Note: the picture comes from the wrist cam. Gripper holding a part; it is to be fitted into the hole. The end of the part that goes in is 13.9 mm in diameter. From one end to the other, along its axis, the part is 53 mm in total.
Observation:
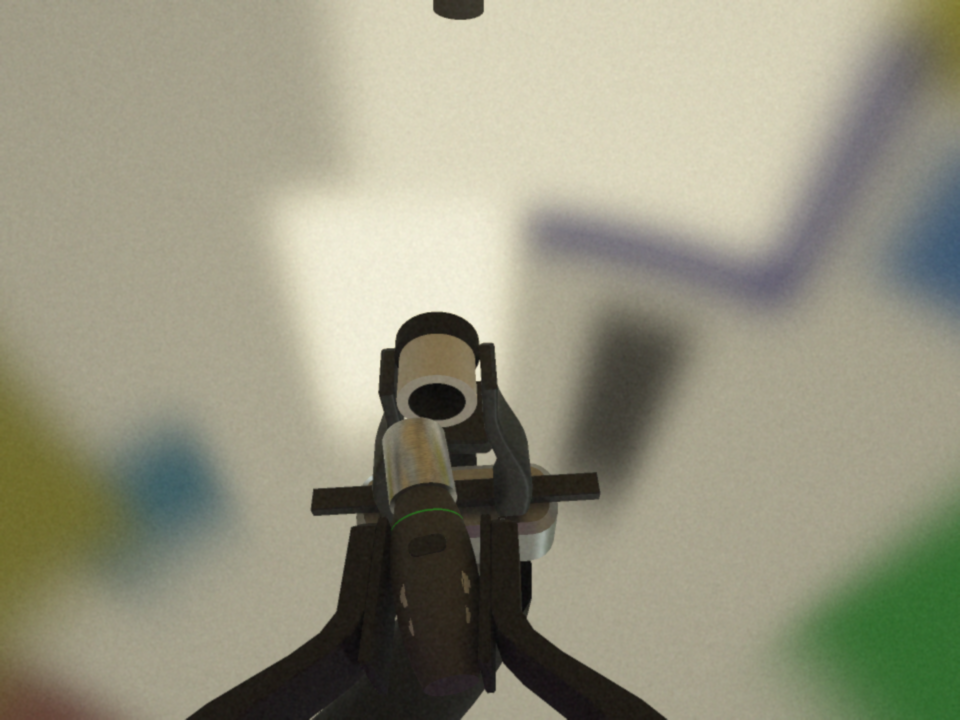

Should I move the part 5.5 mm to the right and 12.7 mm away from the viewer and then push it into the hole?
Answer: Not yet. Swing the part's tail end 9° to the left, pivoting on its tip. Then make that move, and slide it straight in.
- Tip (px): (413, 436)
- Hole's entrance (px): (437, 402)
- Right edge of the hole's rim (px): (464, 402)
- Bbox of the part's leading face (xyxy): [383, 417, 442, 454]
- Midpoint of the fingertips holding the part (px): (439, 536)
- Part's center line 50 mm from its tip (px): (448, 667)
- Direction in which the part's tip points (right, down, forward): [-0.20, -0.71, 0.68]
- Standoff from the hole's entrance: 21.1 mm
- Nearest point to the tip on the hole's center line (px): (436, 469)
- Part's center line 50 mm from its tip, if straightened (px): (404, 673)
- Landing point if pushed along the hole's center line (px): (416, 368)
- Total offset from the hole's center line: 13.8 mm
